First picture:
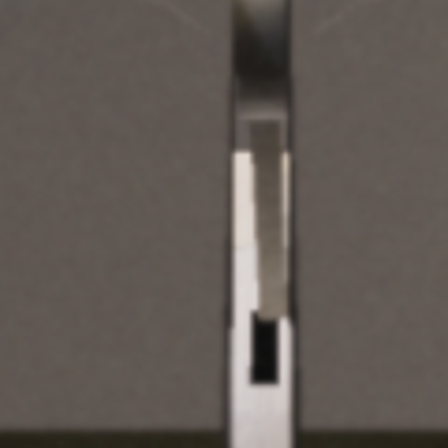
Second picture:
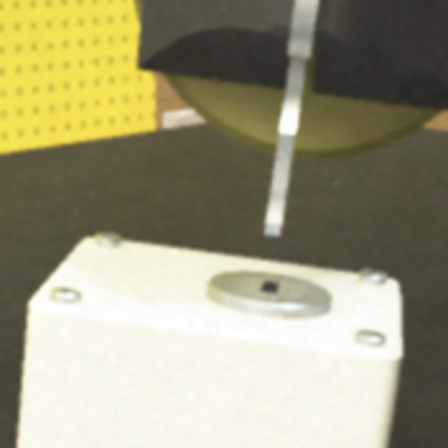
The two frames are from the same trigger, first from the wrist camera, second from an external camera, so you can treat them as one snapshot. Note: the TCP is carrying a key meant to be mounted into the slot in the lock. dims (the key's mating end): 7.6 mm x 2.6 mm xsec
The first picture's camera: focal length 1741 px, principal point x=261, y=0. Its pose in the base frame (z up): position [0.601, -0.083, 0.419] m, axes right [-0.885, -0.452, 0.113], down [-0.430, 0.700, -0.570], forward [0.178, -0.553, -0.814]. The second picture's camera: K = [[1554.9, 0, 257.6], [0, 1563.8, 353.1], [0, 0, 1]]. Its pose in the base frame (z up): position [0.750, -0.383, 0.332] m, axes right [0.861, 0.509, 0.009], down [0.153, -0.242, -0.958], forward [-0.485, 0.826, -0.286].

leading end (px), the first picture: x=273, y=303
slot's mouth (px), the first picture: x=264, y=347
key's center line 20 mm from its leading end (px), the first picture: x=268, y=165
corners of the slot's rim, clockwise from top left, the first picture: x=250, y=309, x=280, y=310, x=279, y=386, x=248, y=386
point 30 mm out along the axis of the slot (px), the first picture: x=265, y=196
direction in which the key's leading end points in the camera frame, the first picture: [0.03, 0.70, 0.71]
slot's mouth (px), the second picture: x=270, y=287
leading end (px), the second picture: x=272, y=232
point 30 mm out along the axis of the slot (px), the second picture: x=291, y=118
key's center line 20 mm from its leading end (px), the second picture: x=289, y=123
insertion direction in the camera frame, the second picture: [-0.12, 0.95, 0.29]
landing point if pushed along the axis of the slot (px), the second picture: x=265, y=286
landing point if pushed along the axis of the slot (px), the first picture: x=273, y=347
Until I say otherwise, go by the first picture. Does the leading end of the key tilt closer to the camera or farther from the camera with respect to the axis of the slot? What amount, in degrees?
9° closer
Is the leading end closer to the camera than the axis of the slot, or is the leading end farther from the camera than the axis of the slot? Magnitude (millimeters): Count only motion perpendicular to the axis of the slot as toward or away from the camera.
0 mm
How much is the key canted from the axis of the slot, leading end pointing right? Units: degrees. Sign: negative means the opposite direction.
2
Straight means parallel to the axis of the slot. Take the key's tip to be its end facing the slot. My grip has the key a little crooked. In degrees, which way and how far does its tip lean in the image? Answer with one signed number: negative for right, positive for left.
-2°
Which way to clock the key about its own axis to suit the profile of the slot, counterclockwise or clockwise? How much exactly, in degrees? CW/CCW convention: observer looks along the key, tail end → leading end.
1° clockwise
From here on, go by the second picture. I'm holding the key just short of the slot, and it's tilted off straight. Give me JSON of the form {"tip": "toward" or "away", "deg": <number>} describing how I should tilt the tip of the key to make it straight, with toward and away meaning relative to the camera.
{"tip": "toward", "deg": 9}
